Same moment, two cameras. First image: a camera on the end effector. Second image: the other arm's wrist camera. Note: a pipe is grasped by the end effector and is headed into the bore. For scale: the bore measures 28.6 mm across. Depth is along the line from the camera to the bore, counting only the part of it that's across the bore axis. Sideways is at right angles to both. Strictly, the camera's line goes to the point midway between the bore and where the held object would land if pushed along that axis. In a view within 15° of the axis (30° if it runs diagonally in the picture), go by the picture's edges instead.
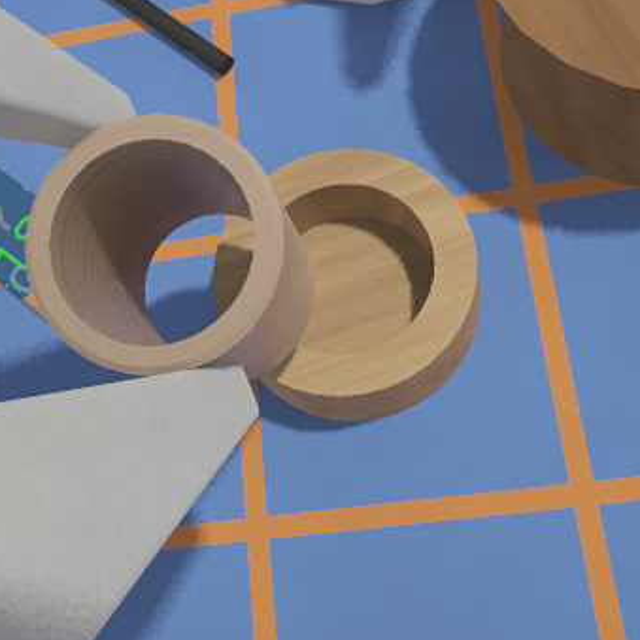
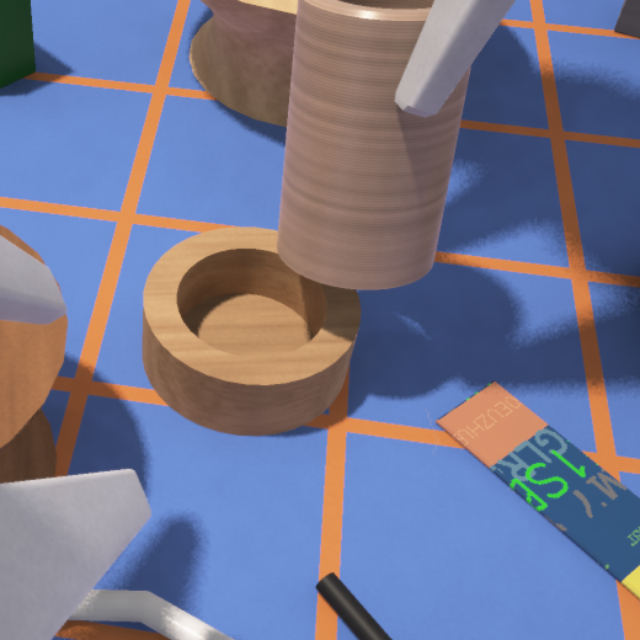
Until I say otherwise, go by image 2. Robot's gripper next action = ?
Tilt the pipe's top 4° right and 14° toward the camera, pivoting on its tip. Move the pipe 16.8 mm left and 6.5 mm toward the camera. Then slide it straight in.
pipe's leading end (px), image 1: (218, 288)
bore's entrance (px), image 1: (341, 266)
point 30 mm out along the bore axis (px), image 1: (309, 182)
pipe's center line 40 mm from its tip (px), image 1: (162, 249)
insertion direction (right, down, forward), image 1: [0.23, 0.40, 0.89]
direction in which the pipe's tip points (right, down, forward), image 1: [0.15, 0.16, 0.98]
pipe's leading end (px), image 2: (354, 250)
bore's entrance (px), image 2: (251, 300)
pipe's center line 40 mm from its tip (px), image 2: (384, 28)
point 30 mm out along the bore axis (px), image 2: (269, 176)
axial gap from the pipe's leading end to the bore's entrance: 11.1 mm
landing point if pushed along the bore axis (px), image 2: (344, 292)
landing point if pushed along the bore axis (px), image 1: (235, 313)
